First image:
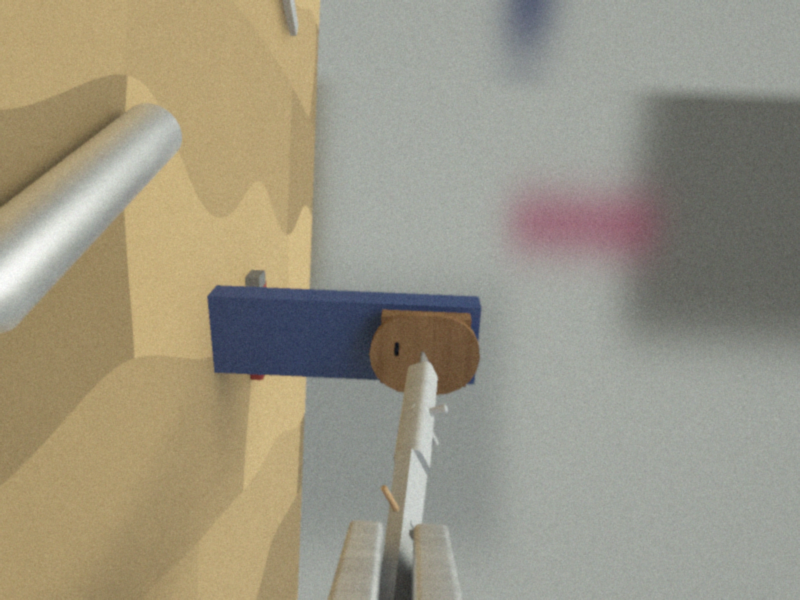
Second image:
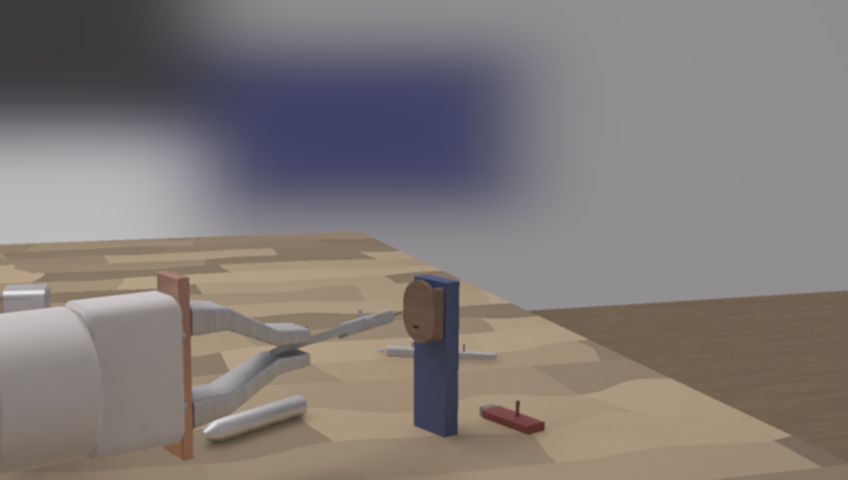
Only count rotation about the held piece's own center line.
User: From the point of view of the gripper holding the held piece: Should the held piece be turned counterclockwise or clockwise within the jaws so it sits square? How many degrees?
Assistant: clockwise, 25 deg
